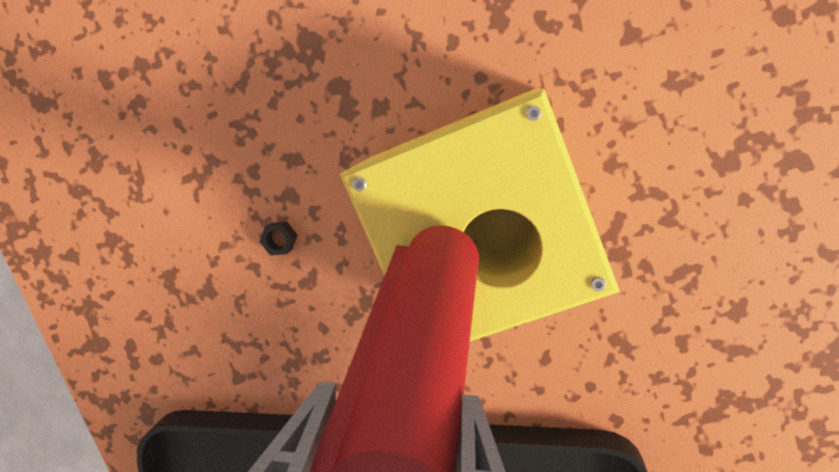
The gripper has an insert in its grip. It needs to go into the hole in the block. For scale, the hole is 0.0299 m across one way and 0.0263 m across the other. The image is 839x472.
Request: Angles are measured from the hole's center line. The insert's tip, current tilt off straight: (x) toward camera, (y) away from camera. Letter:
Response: x
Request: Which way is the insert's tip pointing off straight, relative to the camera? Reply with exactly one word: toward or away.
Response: toward
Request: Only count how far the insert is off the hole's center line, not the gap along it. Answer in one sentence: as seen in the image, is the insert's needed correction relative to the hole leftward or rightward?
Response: Its needed correction is rightward.
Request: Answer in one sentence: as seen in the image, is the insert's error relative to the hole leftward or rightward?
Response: Its error is leftward.
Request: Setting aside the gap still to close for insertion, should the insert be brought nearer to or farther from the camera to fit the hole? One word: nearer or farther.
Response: nearer
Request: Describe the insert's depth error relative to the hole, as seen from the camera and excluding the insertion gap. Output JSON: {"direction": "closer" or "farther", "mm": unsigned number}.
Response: {"direction": "farther", "mm": 6}
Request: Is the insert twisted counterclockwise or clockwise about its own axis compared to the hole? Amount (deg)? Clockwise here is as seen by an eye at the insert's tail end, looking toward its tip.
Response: 27 degrees clockwise
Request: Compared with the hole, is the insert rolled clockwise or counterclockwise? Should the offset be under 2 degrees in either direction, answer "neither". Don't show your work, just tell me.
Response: Clockwise
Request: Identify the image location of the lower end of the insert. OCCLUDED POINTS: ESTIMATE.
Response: [442, 257]
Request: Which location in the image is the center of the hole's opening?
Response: [500, 249]
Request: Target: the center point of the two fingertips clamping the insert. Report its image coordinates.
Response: [397, 407]
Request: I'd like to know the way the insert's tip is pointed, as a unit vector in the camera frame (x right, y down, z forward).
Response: [0.13, -0.42, 0.90]
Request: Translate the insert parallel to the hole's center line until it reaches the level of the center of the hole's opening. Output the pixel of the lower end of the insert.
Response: [443, 254]
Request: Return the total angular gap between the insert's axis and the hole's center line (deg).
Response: 12
